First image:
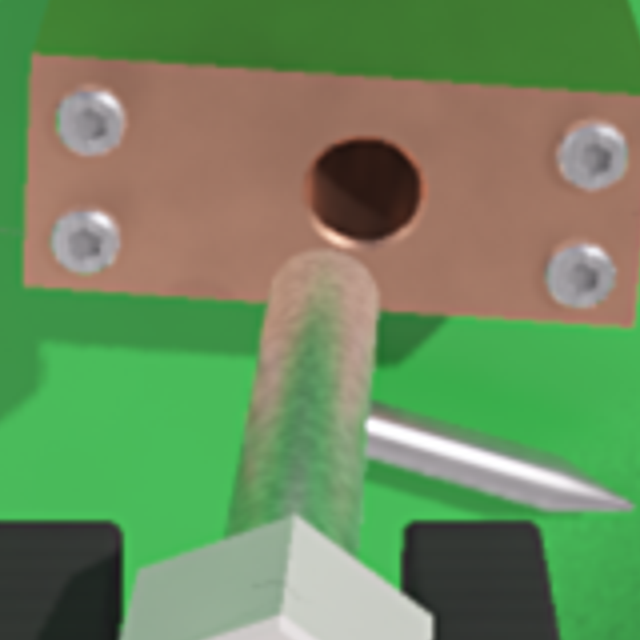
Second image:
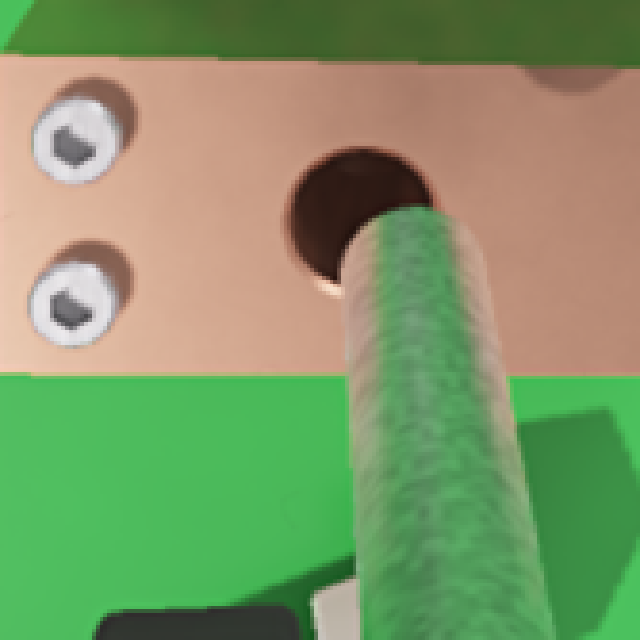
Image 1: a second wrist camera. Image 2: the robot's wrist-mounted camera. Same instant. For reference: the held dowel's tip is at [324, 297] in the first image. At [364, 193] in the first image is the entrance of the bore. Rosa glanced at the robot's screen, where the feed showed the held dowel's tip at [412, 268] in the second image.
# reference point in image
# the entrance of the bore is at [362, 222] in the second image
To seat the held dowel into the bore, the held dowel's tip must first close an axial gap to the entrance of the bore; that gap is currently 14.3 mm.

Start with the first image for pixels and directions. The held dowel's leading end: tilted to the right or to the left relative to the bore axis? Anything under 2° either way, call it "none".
Right
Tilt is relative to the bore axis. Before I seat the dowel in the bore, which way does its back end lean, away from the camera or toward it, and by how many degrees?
Toward the camera, by 6 degrees.
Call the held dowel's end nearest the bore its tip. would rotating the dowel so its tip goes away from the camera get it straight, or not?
no
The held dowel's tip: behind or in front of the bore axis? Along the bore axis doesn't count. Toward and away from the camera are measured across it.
Behind
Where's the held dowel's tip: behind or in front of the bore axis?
Behind
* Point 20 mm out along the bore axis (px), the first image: [368, 309]
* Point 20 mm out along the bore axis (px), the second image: [355, 342]
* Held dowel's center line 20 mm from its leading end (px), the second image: [433, 441]
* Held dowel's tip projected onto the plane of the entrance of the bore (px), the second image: [412, 190]
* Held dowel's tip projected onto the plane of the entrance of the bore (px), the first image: [324, 215]
